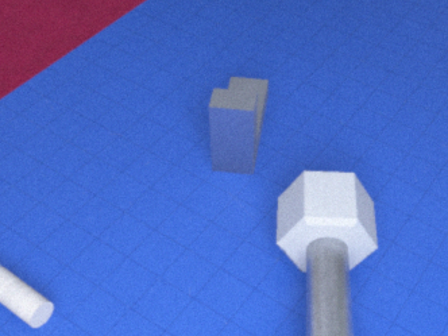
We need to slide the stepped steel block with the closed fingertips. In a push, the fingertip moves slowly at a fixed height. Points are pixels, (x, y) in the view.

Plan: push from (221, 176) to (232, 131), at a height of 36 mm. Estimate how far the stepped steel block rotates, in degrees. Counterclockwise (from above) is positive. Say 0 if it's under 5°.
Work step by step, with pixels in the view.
In the view, it goes mostly up.
The center of mass is at (238, 123). Projected to the push's height, it's at (238, 104).
The push's line passes through the center of mass.
Pushing up, through the center of mass, slides it with almost no turn.
Answer: 0
